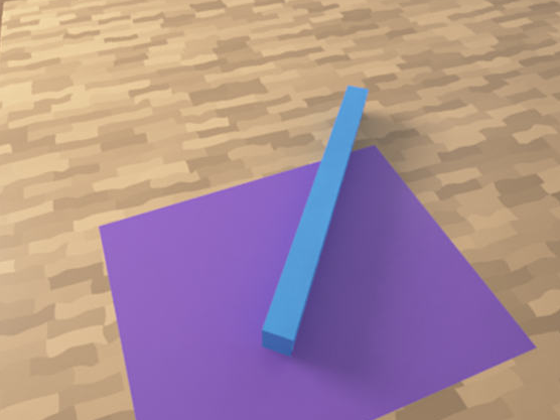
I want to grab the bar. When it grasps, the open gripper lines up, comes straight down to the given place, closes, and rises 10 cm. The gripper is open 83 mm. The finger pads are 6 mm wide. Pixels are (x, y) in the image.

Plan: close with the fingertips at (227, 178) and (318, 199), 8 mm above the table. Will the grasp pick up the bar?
No.
